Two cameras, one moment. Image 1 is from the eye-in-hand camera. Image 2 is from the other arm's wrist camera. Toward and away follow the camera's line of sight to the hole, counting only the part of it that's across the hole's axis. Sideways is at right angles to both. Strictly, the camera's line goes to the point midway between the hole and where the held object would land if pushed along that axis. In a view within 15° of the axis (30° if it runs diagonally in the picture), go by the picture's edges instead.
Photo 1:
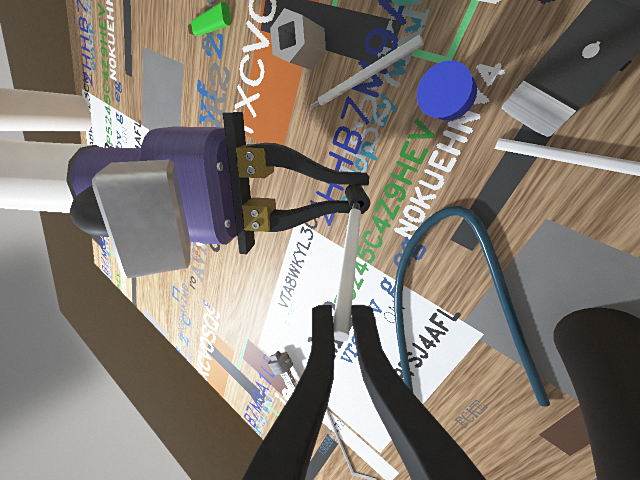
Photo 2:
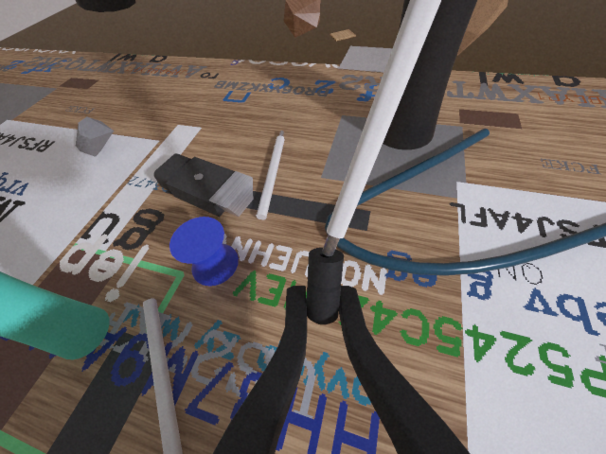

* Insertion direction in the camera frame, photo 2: [-0.03, 0.94, 0.35]
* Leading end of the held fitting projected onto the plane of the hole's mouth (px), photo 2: (327, 258)
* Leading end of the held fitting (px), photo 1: (356, 205)
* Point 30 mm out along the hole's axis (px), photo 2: (333, 156)
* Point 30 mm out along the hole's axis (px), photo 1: (371, 226)
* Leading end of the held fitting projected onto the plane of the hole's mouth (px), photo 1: (355, 204)
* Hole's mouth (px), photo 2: (326, 254)
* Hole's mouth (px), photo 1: (360, 203)
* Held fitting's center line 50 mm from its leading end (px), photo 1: (348, 270)
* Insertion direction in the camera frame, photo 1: [-0.03, -0.45, 0.89]

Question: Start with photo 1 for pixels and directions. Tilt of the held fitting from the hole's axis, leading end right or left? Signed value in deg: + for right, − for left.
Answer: 16

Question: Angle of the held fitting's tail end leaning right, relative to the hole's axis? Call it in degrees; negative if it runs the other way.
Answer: -16

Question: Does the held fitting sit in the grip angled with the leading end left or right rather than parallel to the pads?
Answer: Right

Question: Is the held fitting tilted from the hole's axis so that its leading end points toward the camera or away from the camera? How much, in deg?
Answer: Toward, 5°

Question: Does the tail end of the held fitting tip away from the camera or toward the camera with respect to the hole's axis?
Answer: Away
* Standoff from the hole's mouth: 1.9 mm
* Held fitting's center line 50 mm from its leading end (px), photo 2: (399, 66)
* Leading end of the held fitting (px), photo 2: (327, 252)

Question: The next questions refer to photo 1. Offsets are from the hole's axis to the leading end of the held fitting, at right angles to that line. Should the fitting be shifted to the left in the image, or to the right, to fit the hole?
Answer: It should be shifted to the right.

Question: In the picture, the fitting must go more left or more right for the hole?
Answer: More right

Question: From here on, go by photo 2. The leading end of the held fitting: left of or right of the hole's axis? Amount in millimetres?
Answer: Right, 0.4 mm
